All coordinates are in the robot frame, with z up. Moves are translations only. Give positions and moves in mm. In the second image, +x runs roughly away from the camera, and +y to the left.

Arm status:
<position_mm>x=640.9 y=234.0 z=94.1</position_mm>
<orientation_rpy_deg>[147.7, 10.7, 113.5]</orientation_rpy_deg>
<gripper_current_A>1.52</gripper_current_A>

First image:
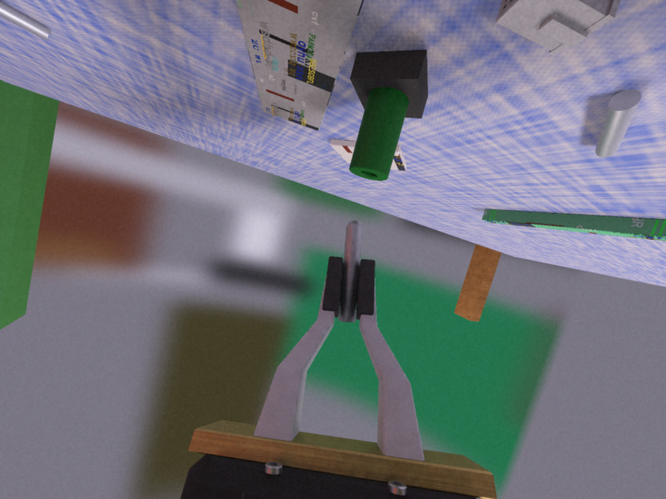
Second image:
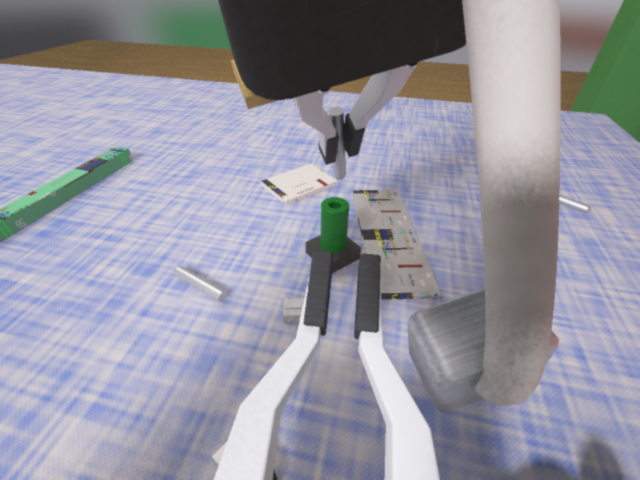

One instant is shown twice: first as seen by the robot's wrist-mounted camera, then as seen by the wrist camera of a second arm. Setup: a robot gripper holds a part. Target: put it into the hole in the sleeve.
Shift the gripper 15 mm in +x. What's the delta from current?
x=15.0 y=0.0 z=0.0
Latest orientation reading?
[147.7, 10.7, 113.5]
